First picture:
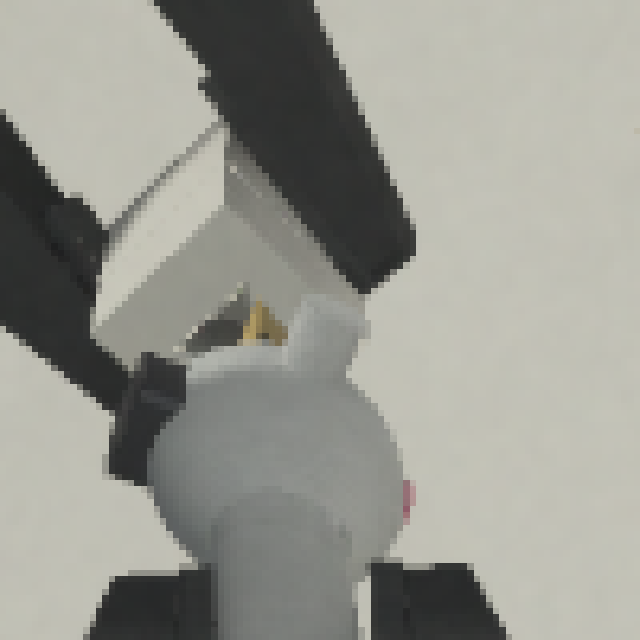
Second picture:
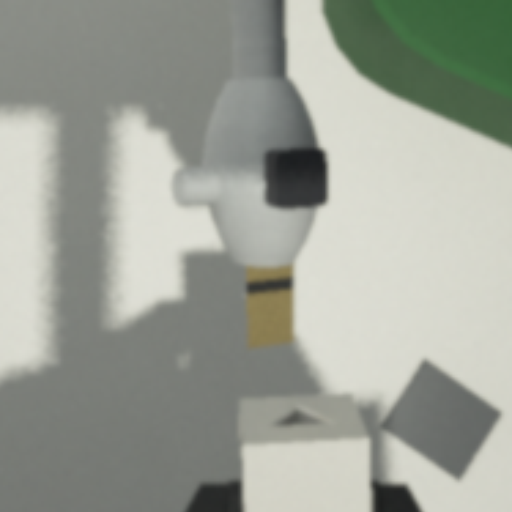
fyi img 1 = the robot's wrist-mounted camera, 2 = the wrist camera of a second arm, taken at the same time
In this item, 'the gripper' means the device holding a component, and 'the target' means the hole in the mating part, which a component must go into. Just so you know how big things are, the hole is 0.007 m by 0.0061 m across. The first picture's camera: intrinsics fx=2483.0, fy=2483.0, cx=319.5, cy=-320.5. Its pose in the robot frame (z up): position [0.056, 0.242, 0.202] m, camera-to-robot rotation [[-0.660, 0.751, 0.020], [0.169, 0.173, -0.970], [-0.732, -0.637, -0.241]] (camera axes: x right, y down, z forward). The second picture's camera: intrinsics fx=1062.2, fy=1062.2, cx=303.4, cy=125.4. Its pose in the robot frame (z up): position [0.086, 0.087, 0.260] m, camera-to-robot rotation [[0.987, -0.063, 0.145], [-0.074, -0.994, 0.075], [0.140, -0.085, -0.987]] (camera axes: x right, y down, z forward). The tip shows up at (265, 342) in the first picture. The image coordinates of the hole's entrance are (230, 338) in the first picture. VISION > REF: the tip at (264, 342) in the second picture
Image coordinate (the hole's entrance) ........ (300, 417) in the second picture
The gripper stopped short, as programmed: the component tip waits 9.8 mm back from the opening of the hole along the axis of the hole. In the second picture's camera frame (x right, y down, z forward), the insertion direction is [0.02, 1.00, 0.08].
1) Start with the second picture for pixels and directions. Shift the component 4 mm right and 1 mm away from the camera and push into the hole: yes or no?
No. Tilt the component's tail end 2.3° towards the camera, pivoting on its tip. Twist it 23.3° clockwise, as seen from its tail end. Then make that move, and slide it straight in.
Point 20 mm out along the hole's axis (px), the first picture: (228, 438)
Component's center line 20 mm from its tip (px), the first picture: (274, 459)
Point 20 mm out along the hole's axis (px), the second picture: (296, 258)
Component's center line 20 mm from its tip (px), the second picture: (261, 179)
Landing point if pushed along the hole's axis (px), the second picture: (267, 420)
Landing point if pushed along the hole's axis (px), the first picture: (264, 298)
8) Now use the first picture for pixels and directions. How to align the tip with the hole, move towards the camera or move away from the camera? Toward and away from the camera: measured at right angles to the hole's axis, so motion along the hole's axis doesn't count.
Away
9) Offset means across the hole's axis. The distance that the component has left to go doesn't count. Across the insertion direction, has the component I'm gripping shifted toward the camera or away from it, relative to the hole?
It has shifted toward the camera.
